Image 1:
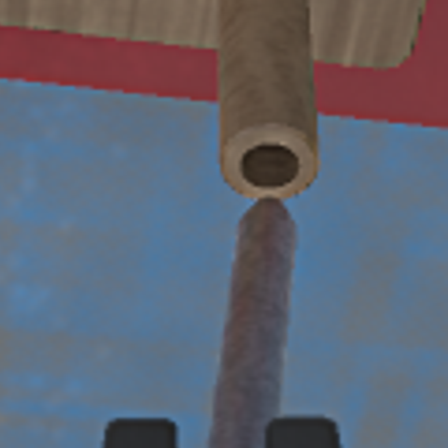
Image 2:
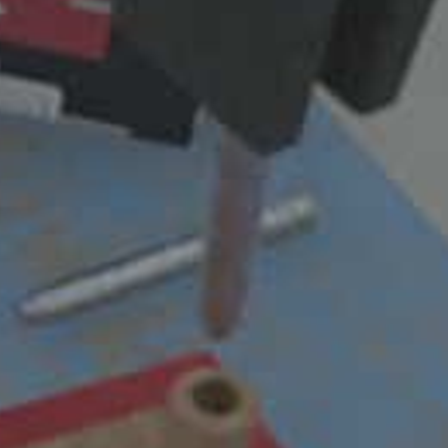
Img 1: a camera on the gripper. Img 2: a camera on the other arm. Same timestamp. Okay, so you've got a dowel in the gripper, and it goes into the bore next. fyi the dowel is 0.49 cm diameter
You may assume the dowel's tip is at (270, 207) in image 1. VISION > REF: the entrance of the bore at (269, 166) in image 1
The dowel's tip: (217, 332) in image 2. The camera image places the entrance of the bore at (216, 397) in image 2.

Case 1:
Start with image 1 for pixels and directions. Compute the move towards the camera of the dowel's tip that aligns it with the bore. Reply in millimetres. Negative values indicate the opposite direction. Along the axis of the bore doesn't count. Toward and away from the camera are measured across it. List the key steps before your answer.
Image 1: tip at (270, 207), bore at (269, 166)
Image 2: tip at (217, 332), bore at (216, 397)
Let g be the gap along the axis, d the offset away from image 1's camera, and s the offset to the right in image 1
s ≈ -0.1 mm
In image 1 it looks 3.3 mm out along the axis: 0.64 g + 0.77 d = 3.3
In image 2 it looks 6.0 mm out along the axis: 0.71 g - 0.43 d + 0.56 s = 6.0
Solving: g = 7.4 mm, d = -1.9 mm
So: -1.9
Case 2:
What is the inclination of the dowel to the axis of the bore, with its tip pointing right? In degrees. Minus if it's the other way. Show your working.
Tip at (270, 207)
20 mm back along its center line: (249, 383)
If it were straight, that would be at (276, 387)
The difference has a component of 27.4 px left
At about 13.68 px/mm, that's 27.4 / 13.68 = 2.0 mm
Its tail end leans asin(2.0 / 20) = 6° that way, so its tip points right
So: 6
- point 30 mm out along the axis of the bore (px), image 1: (280, 430)
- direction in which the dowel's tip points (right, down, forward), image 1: [0.10, -0.62, 0.78]
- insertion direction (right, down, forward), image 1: [-0.01, -0.63, 0.77]
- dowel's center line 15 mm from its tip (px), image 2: (235, 218)
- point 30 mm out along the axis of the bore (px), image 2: (283, 158)
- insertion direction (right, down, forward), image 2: [-0.05, 0.62, 0.78]
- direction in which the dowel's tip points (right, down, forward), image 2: [0.05, 0.59, 0.81]
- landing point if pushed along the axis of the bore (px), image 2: (203, 386)
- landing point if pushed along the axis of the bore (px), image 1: (267, 149)
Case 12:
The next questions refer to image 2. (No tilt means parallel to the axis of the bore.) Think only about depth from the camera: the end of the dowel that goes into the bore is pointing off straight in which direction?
Away from the camera
